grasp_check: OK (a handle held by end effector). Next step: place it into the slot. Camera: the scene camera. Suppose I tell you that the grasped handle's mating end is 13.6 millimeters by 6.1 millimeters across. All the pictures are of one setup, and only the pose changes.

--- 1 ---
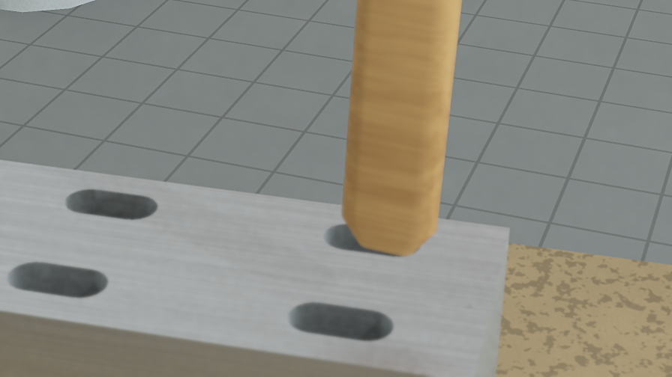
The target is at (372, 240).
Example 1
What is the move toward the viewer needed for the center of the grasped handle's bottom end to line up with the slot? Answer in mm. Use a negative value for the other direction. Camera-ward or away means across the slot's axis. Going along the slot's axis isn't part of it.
-20.7
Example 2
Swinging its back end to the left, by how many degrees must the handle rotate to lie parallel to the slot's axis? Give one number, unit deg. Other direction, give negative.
2.0
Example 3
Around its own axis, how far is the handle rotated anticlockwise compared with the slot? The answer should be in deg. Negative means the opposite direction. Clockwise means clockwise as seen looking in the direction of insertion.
-5.9
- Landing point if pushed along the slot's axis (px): (383, 315)
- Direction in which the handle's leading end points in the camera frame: [-0.06, 0.86, 0.50]

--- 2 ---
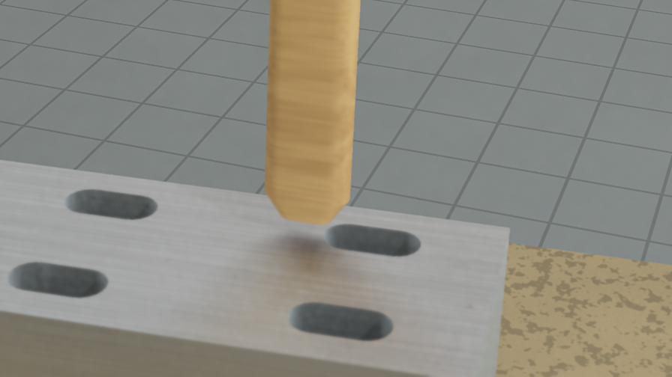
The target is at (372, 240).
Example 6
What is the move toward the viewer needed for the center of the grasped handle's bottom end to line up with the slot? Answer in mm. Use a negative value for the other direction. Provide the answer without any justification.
1.8
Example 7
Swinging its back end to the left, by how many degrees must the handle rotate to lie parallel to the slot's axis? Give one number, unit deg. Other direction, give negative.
1.1
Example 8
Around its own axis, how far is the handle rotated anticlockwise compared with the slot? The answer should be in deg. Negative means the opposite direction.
-4.3
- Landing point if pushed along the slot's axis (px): (305, 231)
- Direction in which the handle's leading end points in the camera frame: [-0.04, 0.91, 0.41]

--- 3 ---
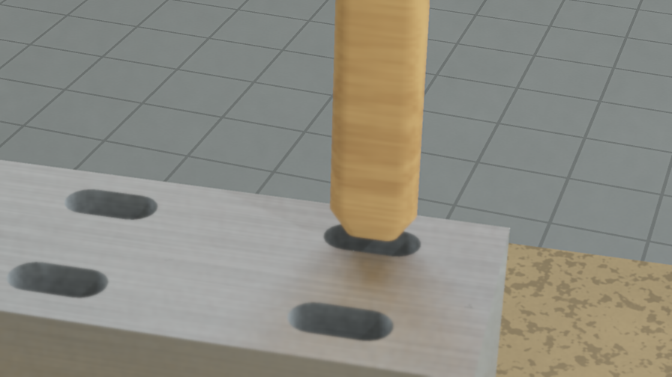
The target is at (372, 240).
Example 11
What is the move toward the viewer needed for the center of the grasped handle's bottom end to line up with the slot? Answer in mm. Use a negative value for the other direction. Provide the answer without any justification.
0.0
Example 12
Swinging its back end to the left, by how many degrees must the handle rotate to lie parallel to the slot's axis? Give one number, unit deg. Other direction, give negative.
0.0
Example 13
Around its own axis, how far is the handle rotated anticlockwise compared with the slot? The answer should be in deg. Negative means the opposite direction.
0.0
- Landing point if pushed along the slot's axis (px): (372, 240)
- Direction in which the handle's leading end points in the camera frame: [-0.02, 0.87, 0.49]

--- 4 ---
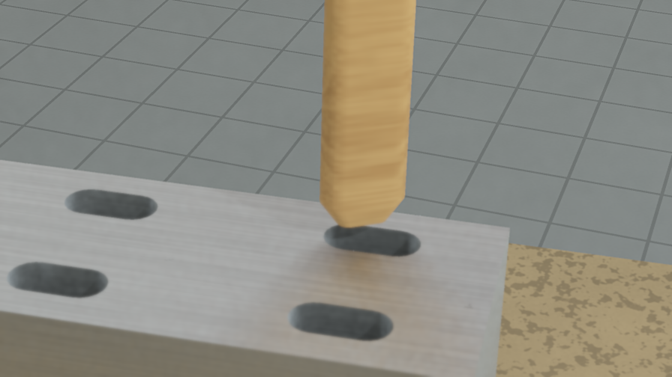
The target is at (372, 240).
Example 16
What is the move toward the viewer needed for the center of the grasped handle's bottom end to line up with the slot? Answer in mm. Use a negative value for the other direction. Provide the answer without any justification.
2.2
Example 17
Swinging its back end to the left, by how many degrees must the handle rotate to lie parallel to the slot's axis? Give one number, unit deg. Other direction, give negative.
0.1
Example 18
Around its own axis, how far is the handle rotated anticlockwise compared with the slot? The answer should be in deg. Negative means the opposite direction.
29.7
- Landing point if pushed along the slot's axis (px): (360, 232)
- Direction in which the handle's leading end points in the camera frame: [-0.03, 0.87, 0.49]

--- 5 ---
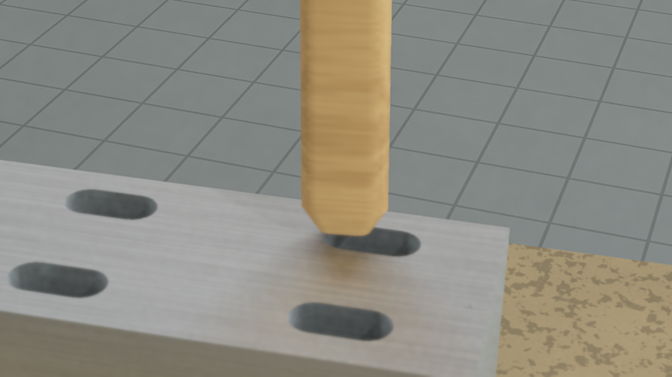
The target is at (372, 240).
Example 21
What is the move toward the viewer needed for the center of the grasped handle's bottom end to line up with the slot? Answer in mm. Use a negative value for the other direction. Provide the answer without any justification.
1.0
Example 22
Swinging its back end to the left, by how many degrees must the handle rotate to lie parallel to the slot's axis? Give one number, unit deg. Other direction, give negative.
-1.5
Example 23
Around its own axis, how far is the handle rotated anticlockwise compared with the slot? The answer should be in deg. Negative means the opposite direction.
3.0
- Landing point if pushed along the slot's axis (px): (344, 235)
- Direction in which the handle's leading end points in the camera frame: [0.00, 0.92, 0.39]

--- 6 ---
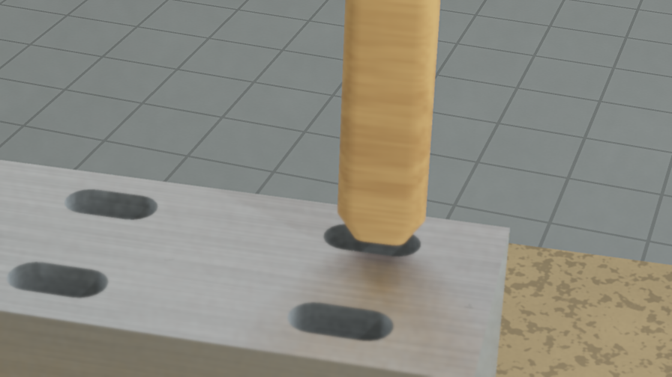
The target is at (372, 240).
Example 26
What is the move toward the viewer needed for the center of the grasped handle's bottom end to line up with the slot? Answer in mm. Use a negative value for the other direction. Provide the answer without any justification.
-2.4
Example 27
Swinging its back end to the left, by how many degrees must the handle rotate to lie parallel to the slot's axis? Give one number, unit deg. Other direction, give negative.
0.3
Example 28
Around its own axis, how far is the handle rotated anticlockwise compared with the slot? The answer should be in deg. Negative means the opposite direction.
1.5
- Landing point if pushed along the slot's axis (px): (379, 248)
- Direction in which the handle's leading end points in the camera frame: [-0.03, 0.89, 0.46]

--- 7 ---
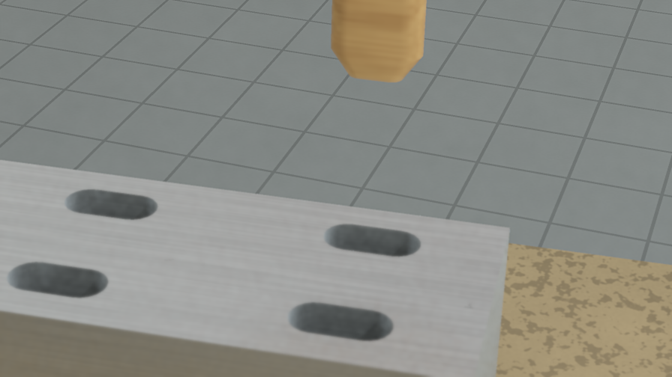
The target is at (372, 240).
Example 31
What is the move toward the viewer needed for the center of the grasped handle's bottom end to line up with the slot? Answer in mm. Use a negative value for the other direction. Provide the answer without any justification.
0.0
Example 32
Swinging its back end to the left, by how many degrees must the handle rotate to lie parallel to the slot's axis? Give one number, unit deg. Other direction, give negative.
0.1
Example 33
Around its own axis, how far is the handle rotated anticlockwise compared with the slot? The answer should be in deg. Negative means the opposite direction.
0.0
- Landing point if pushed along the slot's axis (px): (369, 239)
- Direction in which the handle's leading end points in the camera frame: [-0.02, 0.87, 0.50]

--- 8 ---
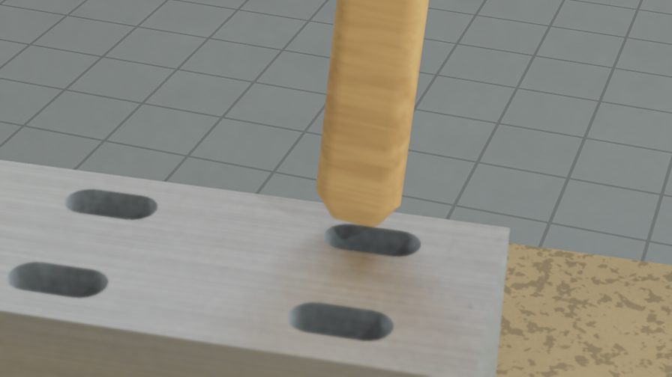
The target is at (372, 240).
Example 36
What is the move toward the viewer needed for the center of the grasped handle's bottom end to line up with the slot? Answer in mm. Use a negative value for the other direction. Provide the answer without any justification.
3.3
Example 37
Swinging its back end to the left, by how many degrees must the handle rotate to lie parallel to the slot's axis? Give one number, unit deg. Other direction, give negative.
4.4
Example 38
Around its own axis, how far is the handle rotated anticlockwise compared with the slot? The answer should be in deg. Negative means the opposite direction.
-3.5
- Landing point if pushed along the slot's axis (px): (355, 228)
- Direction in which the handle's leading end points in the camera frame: [-0.10, 0.89, 0.45]
